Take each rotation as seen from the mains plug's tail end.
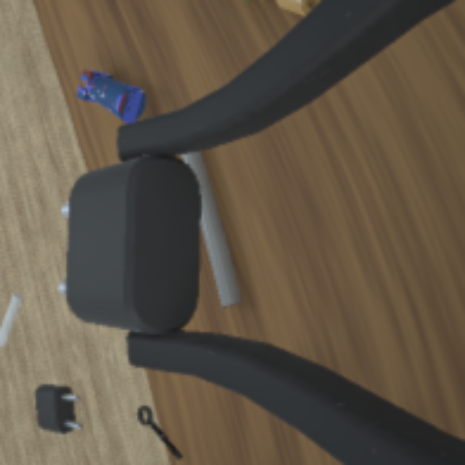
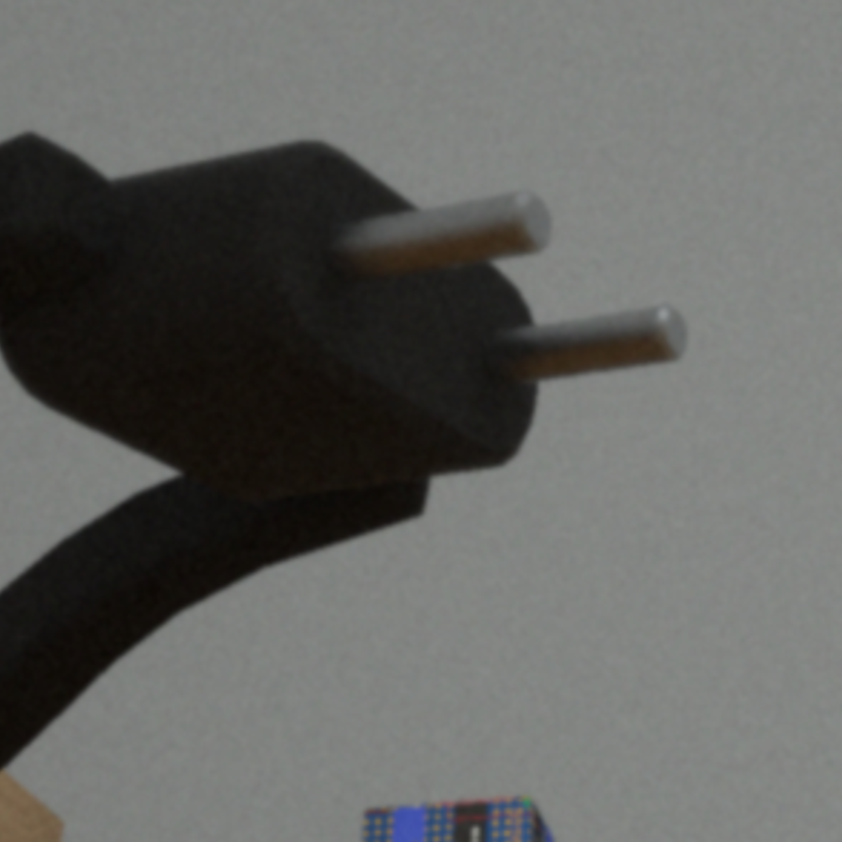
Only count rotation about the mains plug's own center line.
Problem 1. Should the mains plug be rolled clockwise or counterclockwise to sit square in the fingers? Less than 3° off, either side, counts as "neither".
counterclockwise
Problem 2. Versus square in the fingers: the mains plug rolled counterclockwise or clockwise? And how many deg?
5° clockwise
